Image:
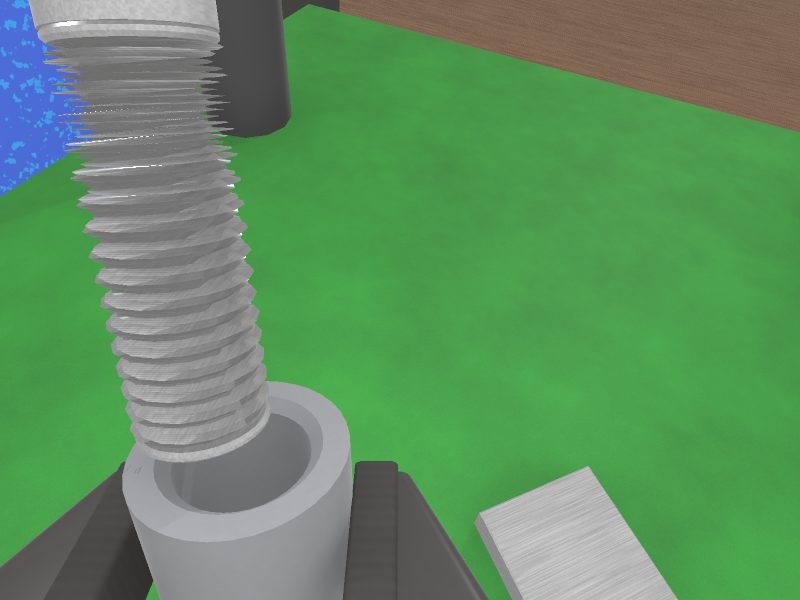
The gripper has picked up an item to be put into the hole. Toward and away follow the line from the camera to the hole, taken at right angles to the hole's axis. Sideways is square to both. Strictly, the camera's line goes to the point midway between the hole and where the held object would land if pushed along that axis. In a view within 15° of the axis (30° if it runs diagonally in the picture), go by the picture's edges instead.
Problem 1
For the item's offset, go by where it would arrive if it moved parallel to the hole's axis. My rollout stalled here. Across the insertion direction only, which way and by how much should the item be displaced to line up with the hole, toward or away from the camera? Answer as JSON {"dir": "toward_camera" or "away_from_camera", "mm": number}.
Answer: {"dir": "toward_camera", "mm": 2.2}
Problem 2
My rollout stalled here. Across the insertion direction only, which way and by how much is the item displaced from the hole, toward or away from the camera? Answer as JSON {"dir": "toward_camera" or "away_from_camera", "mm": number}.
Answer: {"dir": "away_from_camera", "mm": 2.2}
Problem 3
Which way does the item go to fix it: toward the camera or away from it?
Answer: Toward the camera, 2.2 mm.
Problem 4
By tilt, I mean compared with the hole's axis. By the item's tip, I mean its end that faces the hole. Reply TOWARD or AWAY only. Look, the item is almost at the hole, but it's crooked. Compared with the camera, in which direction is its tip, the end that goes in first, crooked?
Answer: TOWARD
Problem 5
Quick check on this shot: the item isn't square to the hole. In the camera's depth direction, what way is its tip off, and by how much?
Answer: Toward the camera, 8°
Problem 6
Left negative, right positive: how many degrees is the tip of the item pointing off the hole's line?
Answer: -2°
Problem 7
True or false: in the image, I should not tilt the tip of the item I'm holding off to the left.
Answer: True
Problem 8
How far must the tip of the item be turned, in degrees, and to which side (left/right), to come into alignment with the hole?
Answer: 2 degrees, right
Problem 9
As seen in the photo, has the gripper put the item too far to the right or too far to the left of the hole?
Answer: It has put it too far to the left.
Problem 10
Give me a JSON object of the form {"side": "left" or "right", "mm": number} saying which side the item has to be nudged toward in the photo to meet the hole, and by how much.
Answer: {"side": "right", "mm": 3.4}
